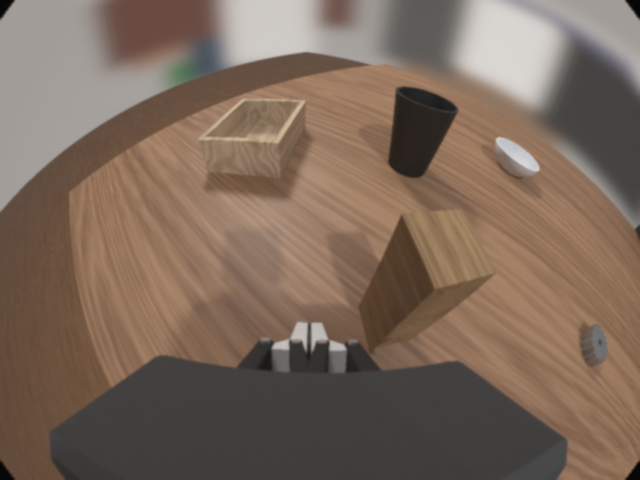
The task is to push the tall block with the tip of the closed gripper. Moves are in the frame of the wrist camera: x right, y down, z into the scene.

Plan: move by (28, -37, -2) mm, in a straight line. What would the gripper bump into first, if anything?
The tall block

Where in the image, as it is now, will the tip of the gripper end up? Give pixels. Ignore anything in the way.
(354, 277)

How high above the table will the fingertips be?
33 mm

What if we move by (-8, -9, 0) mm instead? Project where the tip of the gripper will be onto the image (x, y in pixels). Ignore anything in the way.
(296, 320)
